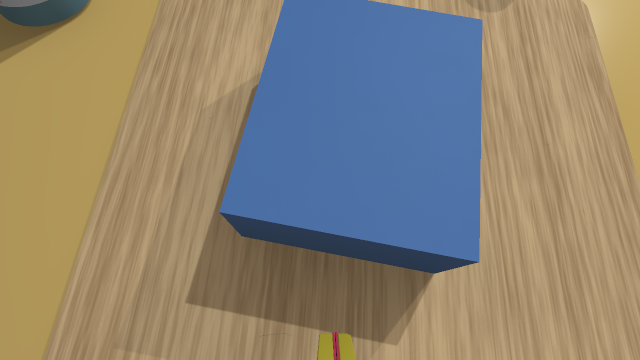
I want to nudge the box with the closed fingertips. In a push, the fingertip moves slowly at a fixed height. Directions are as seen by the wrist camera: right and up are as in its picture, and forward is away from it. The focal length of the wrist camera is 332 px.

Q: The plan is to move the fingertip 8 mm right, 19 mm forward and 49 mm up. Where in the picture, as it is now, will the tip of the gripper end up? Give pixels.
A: (352, 199)

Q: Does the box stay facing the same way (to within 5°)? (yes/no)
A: yes
